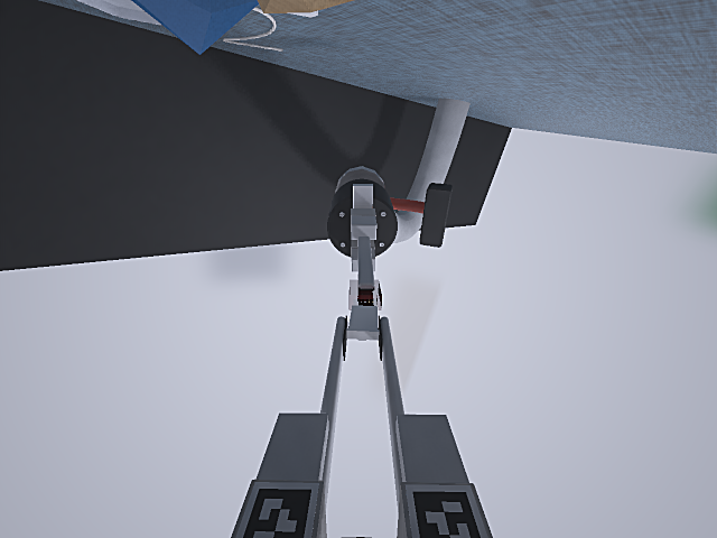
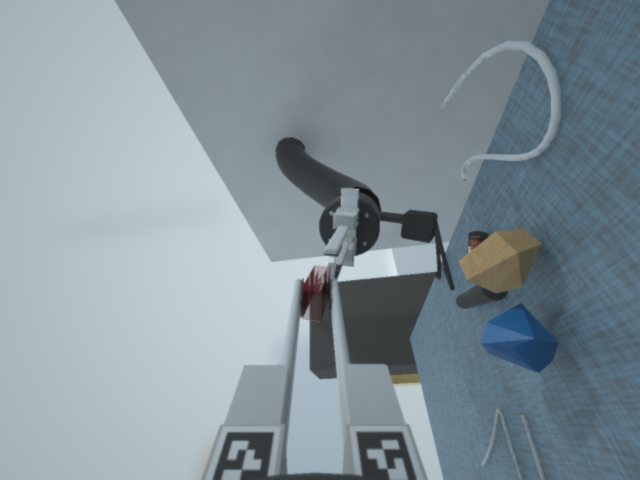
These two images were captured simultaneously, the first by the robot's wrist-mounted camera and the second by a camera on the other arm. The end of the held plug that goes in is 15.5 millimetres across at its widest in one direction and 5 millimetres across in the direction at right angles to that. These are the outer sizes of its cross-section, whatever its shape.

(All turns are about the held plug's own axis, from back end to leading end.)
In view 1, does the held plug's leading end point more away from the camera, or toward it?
Away
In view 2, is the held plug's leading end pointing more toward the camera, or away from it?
Toward
